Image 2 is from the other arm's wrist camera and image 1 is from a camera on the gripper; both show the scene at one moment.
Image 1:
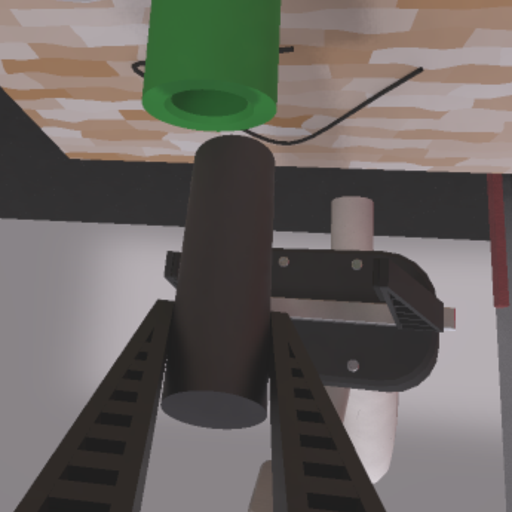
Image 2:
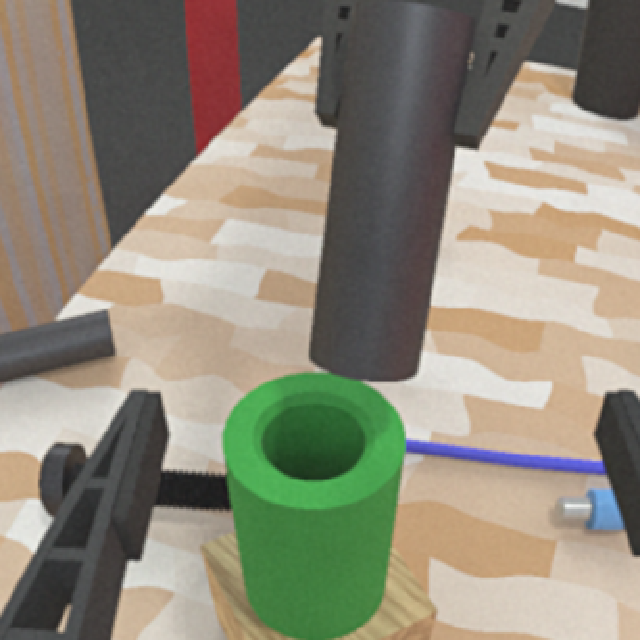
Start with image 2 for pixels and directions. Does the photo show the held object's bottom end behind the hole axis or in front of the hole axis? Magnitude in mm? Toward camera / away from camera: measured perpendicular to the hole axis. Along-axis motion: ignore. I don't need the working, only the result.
3.7 mm behind
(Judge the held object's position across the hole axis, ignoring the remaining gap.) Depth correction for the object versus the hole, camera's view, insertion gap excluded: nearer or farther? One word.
nearer
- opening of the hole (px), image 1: (209, 108)
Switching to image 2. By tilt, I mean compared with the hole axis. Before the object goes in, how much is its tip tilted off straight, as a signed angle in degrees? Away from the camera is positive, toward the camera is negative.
-23°
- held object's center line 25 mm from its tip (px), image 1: (228, 233)
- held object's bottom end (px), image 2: (363, 361)
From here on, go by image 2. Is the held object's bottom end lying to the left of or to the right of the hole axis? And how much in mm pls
10.4 mm right
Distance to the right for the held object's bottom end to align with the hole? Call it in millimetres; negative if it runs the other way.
-10.4
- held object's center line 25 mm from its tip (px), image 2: (380, 245)
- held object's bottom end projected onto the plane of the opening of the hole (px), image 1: (237, 100)
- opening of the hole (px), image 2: (313, 434)
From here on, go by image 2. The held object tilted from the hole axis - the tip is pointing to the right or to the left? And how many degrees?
6° left
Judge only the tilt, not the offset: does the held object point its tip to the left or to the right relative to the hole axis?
left
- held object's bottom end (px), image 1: (234, 162)
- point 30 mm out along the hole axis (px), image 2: (313, 332)
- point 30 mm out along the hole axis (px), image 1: (202, 201)
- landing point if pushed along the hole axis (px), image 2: (359, 424)
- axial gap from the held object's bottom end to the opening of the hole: 19.3 mm
